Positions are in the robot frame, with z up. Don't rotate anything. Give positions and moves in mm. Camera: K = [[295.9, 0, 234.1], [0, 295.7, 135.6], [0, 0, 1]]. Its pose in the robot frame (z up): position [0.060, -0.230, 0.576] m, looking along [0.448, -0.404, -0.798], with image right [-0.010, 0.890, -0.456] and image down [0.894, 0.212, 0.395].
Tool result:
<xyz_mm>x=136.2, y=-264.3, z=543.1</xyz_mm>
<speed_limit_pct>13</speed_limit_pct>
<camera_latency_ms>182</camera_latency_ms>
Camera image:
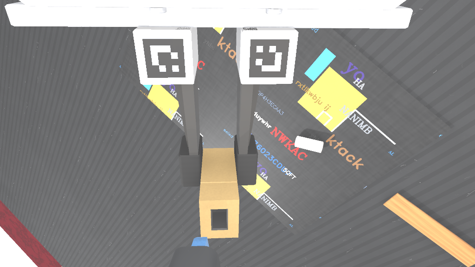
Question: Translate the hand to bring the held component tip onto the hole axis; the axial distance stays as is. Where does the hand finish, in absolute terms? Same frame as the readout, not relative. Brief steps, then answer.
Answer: Now at x=136.2, y=-264.3, z=543.1
Move by x=-3.2, y=4.9, z=-2.9
x: 136.2 - 3.2 = 133.0
y: -264.3 + 4.9 = -259.4
z: 543.1 - 2.9 = 540.2
Final answer: x=133.0, y=-259.4, z=540.2
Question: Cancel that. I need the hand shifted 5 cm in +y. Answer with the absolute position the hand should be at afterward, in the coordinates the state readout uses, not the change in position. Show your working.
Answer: Now at x=136.2, y=-264.3, z=543.1
Move by x=0.0, y=50.0, z=0.0
x: 136.2 + 0.0 = 136.2
y: -264.3 + 50.0 = -214.3
z: 543.1 + 0.0 = 543.1
Final answer: x=136.2, y=-214.3, z=543.1
